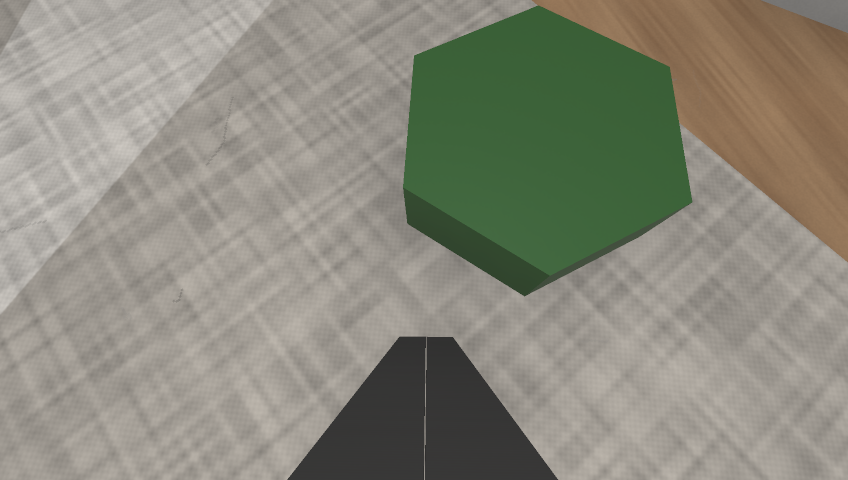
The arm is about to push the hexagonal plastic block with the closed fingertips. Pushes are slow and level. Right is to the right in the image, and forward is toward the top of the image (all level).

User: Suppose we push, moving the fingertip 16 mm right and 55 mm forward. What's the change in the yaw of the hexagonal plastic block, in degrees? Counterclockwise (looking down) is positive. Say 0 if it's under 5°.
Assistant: -14

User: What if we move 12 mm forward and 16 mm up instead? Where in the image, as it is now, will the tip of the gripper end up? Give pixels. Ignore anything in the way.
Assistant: (424, 296)
